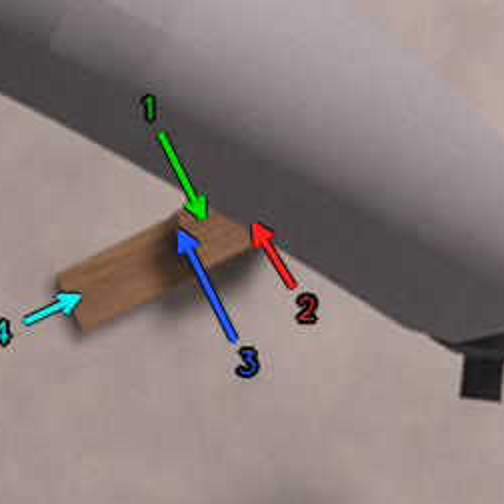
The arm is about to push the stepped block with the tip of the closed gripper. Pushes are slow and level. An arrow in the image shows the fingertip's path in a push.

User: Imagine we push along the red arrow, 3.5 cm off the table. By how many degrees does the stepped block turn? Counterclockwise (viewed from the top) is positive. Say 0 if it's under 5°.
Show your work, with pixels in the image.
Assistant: The push goes from (292, 285) to (255, 226).
In the image, it goes mostly up.
The center of mass is at (201, 236). Projected to the push's height, it's at (204, 233).
The push's line passes right of the center of mass.
Pushing up, right of the center of mass, turns it counterclockwise.
Answer: 18
